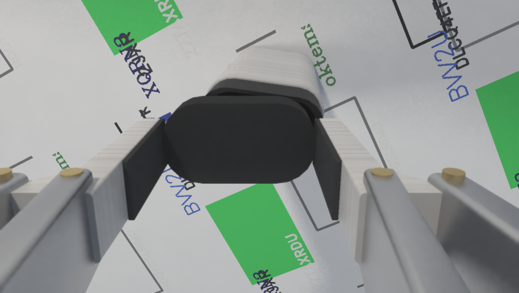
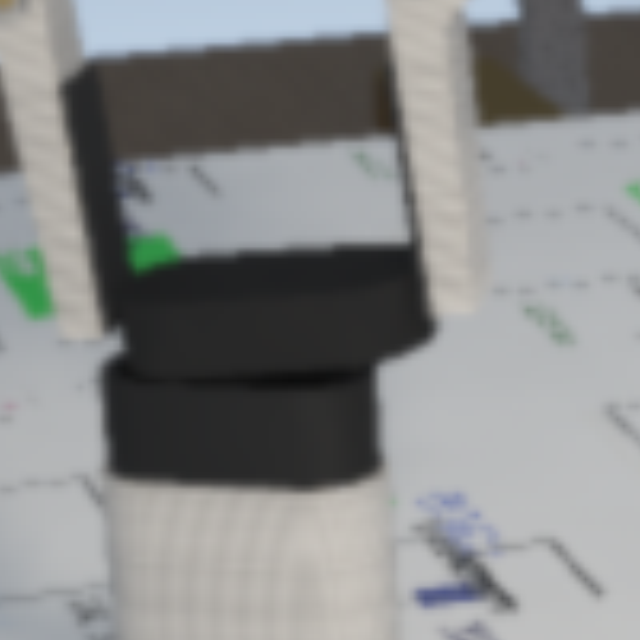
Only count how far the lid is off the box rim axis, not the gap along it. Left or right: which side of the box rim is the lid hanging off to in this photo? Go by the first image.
left
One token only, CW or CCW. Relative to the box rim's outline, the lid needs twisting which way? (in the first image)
CW
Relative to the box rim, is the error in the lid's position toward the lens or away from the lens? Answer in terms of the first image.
Away from the lens
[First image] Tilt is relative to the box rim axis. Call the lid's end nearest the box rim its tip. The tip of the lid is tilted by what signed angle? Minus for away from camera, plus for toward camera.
-3°
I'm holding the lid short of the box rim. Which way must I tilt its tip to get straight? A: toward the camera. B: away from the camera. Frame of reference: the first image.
A
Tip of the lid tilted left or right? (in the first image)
Left
